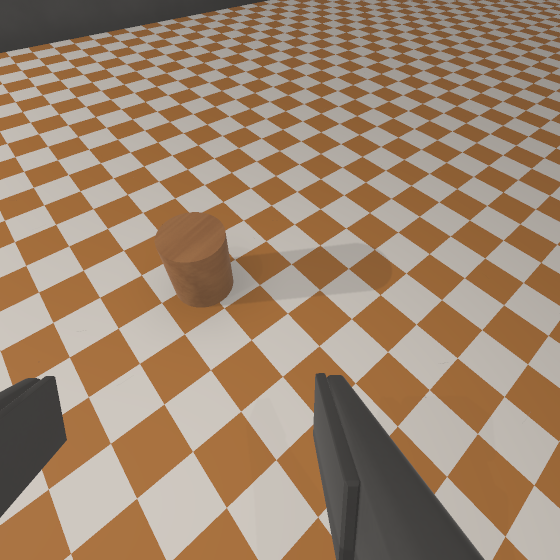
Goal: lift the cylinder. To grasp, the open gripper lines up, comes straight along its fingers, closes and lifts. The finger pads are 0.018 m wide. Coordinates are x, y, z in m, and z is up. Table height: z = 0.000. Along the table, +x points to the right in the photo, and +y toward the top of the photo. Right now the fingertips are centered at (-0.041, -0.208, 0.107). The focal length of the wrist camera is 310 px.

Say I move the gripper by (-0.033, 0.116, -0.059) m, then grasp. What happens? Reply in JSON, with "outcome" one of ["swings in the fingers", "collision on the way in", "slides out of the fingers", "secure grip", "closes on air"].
{"outcome": "secure grip"}

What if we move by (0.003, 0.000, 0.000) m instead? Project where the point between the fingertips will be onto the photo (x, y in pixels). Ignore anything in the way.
(202, 406)

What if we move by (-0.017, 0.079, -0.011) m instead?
(186, 217)

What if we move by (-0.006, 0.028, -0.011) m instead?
(193, 327)

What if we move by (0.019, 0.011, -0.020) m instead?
(267, 387)

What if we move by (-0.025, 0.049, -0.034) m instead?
(166, 306)

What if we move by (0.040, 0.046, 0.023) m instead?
(348, 210)
